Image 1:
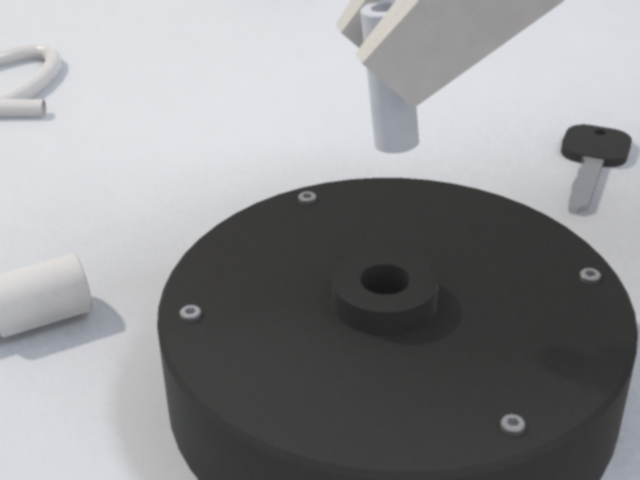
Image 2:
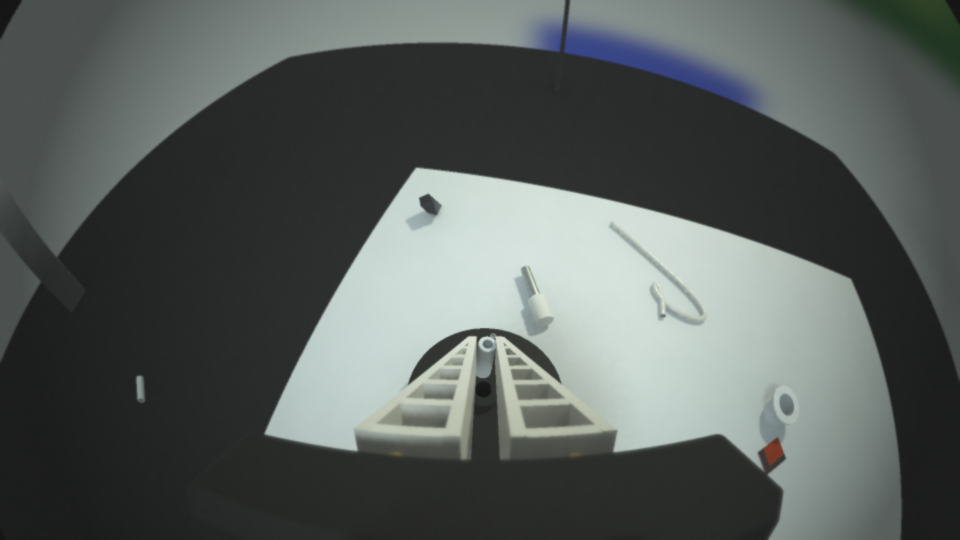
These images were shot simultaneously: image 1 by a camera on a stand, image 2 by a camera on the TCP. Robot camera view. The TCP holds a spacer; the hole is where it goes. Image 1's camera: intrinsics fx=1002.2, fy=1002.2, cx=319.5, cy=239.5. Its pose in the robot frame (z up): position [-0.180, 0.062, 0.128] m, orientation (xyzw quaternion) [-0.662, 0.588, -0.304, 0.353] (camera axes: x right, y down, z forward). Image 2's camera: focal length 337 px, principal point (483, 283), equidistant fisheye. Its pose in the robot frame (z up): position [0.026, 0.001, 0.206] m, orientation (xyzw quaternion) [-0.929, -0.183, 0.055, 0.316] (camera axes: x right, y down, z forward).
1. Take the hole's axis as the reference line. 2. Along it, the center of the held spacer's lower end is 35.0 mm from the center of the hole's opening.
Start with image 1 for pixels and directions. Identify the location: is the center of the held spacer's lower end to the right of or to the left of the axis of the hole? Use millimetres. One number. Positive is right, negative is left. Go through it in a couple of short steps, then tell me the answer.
Lower end at (396, 143), hole at (385, 279)
Gap along the axis ≈ 35.0 mm
Pushed straight in, it lands at (392, 280)
Its miss has a component of 7.1 px right
Scale that way ≈ 4.47 px/mm
Offset = 7.1 / 4.47 = 1.6 mm
Answer: +1.6
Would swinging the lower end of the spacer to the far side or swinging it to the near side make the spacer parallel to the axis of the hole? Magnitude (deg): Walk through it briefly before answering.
If it were straight, the spacer would be seen about 61° from end-on
It's seen about 64° from end-on
Its top leans 64 - 61 = 3° to the far side, so its lower end points to the near side
Answer: Far side, 3°
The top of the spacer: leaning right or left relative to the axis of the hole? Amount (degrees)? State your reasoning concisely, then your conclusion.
Lower end at (396, 143)
20 mm back along its center line: (388, 50)
If it were straight, that would be at (400, 52)
The difference has a component of 11.7 px left
At about 5.18 px/mm, that's 11.7 / 5.18 = 2.3 mm
Its top leans asin(2.3 / 20) = 7° that way, so its lower end points right
Answer: Left, 7°
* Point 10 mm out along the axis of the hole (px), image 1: (386, 242)
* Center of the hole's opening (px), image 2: (483, 389)
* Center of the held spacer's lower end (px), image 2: (482, 370)
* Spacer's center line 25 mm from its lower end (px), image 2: (486, 347)
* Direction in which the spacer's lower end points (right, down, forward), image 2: [-0.09, 0.68, 0.73]
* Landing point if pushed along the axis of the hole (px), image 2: (481, 391)
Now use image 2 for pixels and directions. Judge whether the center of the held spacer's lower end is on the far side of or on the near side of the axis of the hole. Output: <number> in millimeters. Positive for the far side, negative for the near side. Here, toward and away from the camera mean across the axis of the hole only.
-1.4
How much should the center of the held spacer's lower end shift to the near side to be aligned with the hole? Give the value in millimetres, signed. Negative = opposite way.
-1.4
